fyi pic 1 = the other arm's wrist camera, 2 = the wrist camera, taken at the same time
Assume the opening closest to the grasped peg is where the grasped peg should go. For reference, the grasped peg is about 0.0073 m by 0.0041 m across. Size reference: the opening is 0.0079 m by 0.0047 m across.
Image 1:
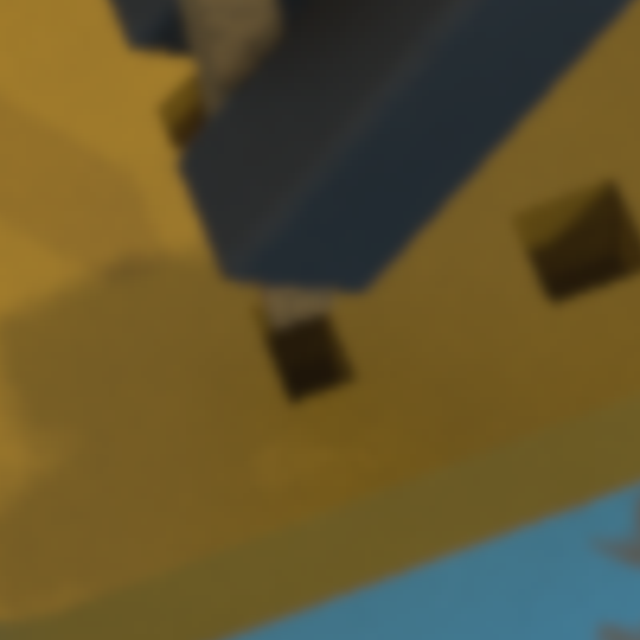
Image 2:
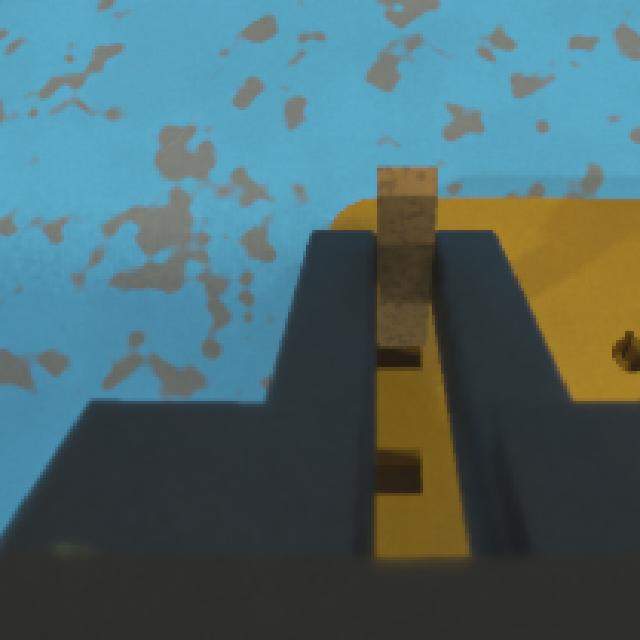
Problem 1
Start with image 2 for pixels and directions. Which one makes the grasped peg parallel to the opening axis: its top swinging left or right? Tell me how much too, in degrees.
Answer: 0°
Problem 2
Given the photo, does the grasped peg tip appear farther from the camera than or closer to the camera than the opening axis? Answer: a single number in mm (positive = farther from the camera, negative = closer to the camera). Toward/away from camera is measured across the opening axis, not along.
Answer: 0.0
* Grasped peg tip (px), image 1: (285, 272)
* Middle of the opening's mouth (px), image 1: (303, 343)
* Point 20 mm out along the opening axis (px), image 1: (268, 184)
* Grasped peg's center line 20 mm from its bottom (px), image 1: (249, 104)
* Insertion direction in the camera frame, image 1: [0.01, 0.50, 0.86]
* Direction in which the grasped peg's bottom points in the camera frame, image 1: [0.01, 0.50, 0.87]
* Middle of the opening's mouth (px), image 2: (397, 355)
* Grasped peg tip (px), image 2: (401, 334)
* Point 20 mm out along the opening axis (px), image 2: (399, 303)
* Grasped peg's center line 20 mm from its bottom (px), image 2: (403, 278)
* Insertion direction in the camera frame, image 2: [0.00, 0.44, 0.90]
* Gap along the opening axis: 8.4 mm
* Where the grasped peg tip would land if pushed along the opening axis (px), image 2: (401, 355)
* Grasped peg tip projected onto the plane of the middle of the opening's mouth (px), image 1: (299, 336)
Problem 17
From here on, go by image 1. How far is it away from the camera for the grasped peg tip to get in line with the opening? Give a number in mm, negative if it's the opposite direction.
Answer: -0.6
